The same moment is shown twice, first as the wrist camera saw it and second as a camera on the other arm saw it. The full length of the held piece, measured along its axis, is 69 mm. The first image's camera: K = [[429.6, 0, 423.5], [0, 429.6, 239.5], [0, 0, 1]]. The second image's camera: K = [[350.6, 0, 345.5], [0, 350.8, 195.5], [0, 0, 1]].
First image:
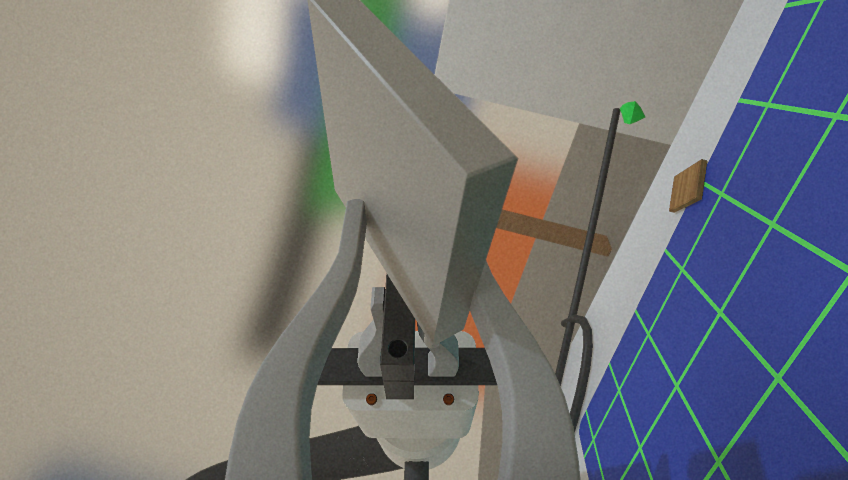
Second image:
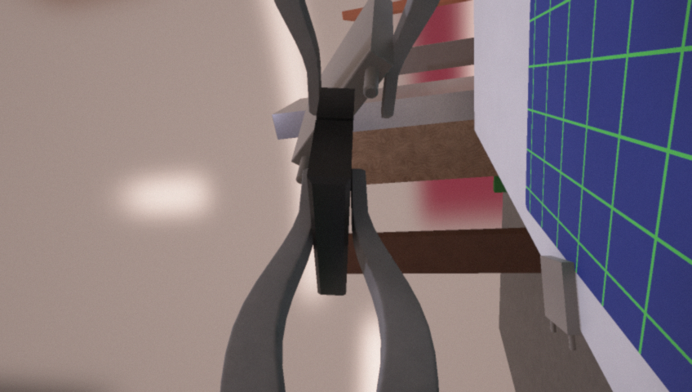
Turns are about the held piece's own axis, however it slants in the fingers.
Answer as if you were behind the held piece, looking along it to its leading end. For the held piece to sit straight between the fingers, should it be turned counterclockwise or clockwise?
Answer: clockwise
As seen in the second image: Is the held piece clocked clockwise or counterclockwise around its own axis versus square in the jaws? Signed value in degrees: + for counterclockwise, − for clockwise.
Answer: -31
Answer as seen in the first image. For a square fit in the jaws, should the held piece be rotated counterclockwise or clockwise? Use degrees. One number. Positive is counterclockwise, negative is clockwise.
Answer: -31
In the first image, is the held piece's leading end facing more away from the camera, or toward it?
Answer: away
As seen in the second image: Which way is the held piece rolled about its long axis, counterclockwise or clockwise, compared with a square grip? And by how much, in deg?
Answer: 31 degrees clockwise
